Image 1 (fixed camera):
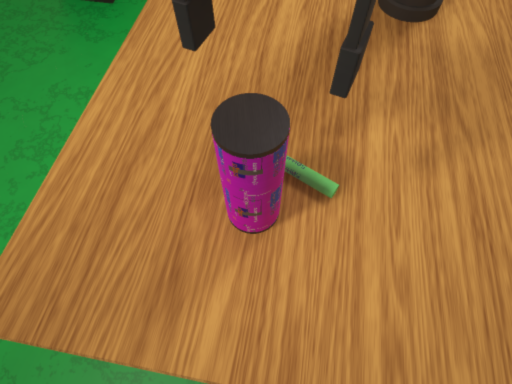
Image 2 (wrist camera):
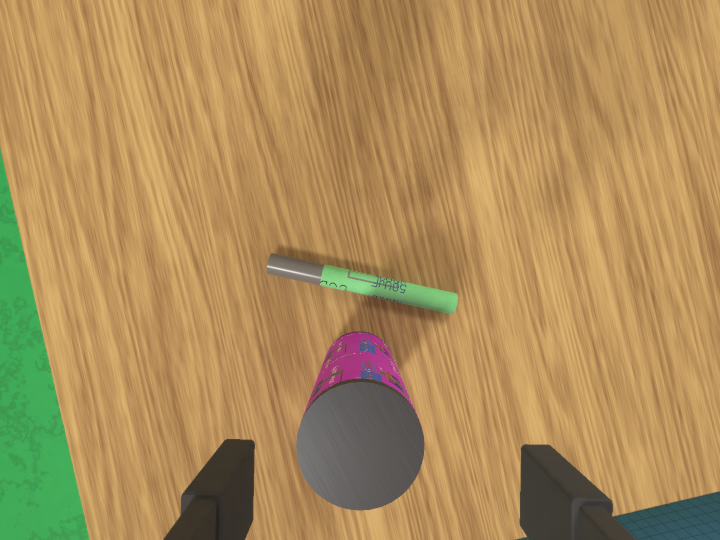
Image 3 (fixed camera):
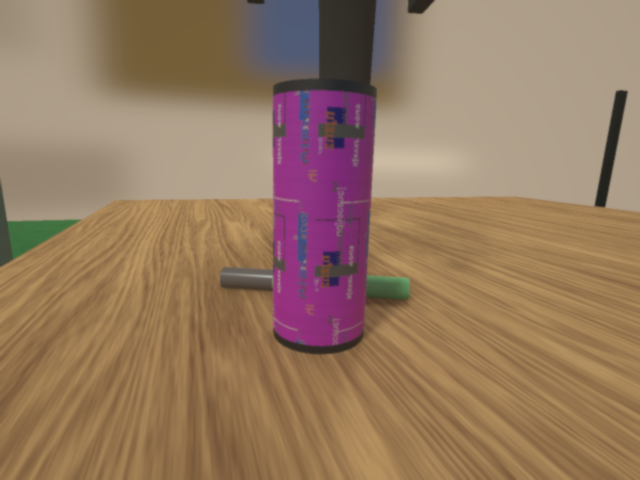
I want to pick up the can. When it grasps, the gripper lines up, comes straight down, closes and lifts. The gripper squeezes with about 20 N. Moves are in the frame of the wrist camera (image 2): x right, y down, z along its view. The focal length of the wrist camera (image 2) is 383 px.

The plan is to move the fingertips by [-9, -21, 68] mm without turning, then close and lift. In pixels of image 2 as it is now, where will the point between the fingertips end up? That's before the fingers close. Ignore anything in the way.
[357, 358]

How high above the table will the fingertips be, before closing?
111 mm

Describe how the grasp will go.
A finger catches its edge, and pushes it aside.

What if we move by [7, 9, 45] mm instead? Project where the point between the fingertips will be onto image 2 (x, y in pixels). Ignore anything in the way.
[396, 445]

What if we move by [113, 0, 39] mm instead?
[664, 427]

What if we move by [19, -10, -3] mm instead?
[455, 452]

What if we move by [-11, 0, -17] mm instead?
[350, 521]
